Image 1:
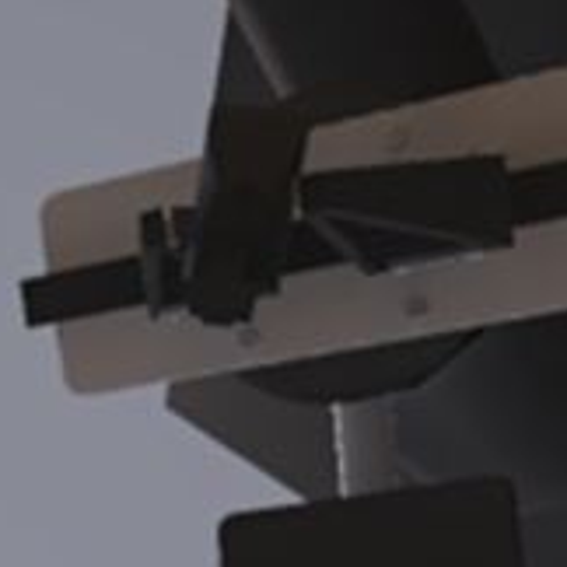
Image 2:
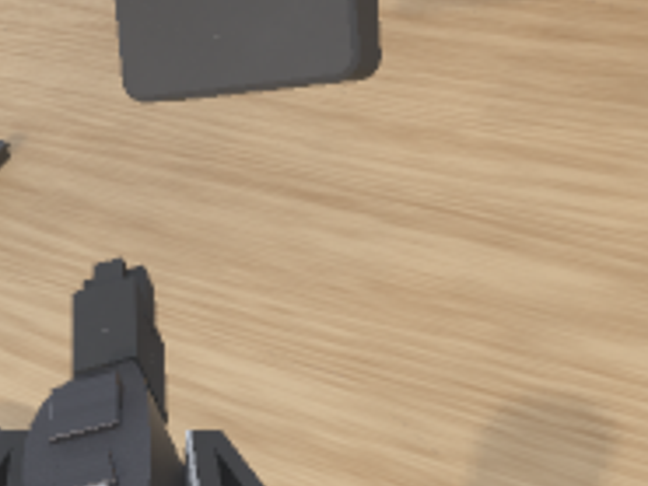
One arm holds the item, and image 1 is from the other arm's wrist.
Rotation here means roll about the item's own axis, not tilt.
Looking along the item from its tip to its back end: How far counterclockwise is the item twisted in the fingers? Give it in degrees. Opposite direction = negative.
-19
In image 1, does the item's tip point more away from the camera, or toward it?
Toward
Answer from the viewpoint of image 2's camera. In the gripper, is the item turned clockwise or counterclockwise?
Counterclockwise
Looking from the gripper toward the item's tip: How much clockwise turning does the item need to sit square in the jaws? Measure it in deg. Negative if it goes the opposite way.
+19
